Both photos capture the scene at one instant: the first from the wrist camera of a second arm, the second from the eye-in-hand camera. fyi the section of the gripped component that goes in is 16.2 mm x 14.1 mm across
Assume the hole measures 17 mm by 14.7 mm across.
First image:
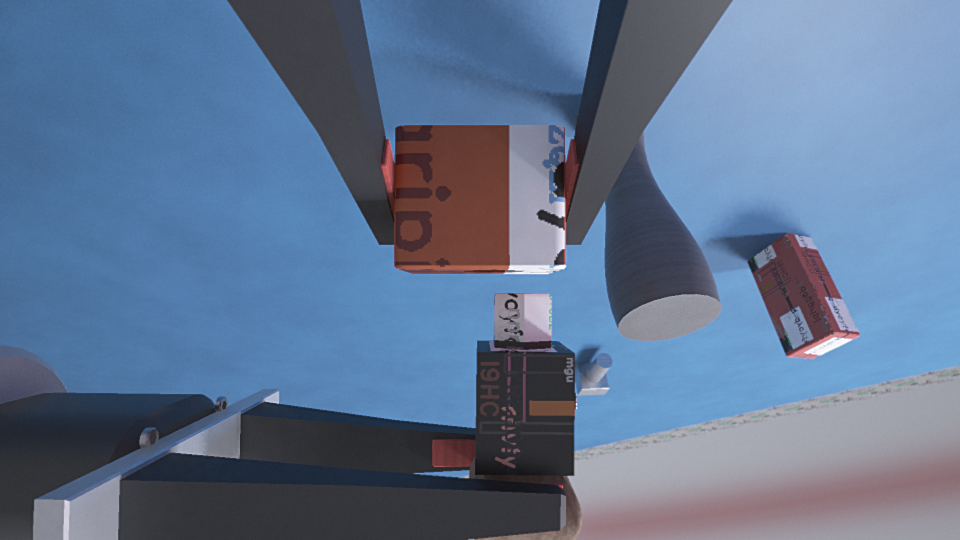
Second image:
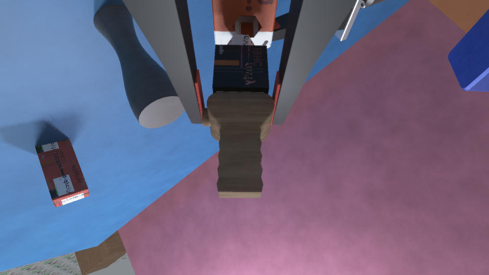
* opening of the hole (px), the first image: [493, 271]
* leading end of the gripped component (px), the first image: [522, 293]
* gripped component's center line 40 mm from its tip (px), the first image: [520, 451]
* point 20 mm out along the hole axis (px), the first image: [493, 351]
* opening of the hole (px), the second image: [247, 27]
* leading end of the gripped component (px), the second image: [240, 44]
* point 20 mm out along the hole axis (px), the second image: [248, 52]
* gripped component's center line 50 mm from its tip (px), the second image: [240, 116]
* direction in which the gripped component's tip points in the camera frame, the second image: [0.00, -0.87, 0.50]
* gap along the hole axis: 5.5 mm
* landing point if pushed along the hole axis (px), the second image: [240, 37]
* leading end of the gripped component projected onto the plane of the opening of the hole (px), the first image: [521, 271]
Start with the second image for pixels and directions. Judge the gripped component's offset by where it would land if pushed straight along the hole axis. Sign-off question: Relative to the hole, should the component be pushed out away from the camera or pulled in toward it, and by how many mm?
In toward the camera, 7.1 mm
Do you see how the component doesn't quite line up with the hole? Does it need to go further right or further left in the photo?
It needs to go further right.
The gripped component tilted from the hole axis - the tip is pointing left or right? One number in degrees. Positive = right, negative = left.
1.1
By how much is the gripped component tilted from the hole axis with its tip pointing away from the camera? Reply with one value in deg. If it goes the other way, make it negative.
0.7
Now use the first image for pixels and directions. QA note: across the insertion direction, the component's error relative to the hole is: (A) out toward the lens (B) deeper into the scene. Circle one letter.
B
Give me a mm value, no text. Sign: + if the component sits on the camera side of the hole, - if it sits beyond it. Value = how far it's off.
-3.8
